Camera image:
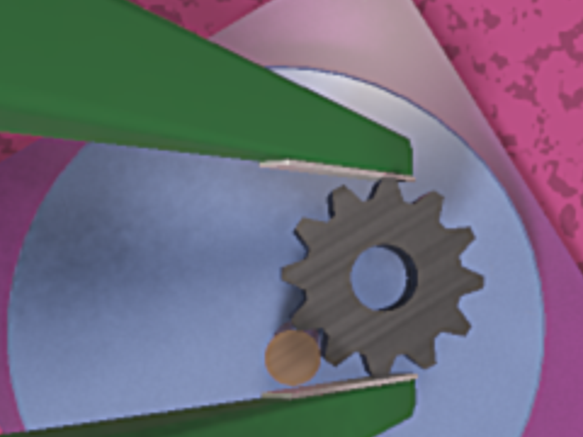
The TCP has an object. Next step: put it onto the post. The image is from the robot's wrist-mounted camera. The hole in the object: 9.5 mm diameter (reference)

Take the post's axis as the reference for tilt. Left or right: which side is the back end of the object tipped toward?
Right
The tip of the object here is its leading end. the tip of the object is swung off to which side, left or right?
left
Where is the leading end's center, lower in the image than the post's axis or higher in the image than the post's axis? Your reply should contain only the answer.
higher
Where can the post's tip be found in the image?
(292, 357)
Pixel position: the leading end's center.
(375, 278)
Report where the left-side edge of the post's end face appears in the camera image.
(264, 358)
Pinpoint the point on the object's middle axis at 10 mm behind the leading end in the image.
(382, 277)
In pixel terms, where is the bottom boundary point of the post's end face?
(292, 385)
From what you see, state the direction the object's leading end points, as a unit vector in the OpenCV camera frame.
[-0.20, 0.02, 0.98]
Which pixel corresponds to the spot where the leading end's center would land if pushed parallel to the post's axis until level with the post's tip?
(371, 276)
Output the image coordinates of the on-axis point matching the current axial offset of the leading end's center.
(290, 365)
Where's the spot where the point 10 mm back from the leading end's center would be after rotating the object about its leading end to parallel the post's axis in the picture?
(378, 279)
